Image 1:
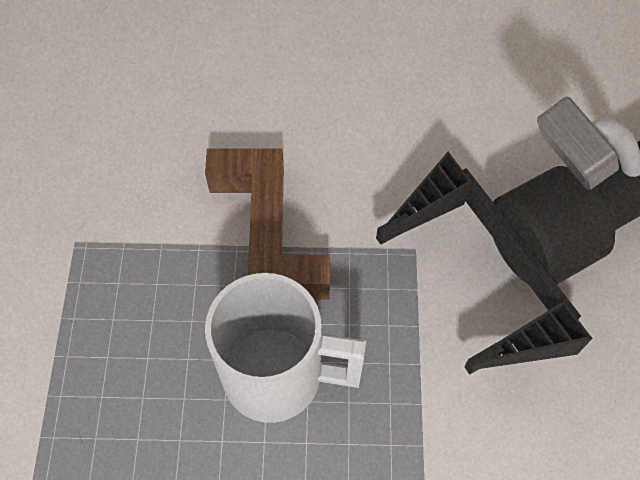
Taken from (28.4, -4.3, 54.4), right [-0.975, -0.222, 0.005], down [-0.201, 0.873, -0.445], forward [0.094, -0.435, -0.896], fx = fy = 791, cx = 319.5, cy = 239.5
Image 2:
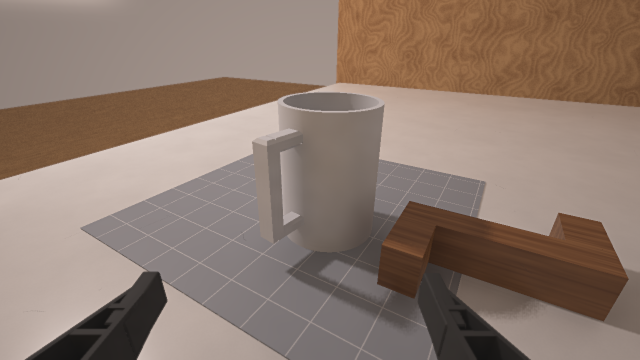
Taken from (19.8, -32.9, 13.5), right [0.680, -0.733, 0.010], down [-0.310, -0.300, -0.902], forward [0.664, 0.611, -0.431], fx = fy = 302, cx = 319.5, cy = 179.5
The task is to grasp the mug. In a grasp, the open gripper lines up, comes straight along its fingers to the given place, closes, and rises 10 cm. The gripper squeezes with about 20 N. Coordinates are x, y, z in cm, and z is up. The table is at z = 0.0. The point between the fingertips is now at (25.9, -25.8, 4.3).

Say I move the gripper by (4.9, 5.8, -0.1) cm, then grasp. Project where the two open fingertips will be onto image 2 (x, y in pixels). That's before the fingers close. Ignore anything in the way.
(205, 198) and (370, 199)

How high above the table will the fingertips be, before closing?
4.2 cm

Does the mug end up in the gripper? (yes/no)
yes

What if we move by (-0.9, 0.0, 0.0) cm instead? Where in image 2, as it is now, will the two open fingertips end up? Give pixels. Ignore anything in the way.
(141, 298) and (409, 300)

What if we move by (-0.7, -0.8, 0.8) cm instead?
(148, 291) and (433, 292)

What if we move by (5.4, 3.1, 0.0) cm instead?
(235, 209) and (412, 210)

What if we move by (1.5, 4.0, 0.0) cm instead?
(162, 231) and (362, 232)

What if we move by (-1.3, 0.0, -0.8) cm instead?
(134, 319) and (401, 320)

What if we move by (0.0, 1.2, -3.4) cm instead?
(168, 326) and (384, 327)

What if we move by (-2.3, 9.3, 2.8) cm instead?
(28, 175) and (235, 176)
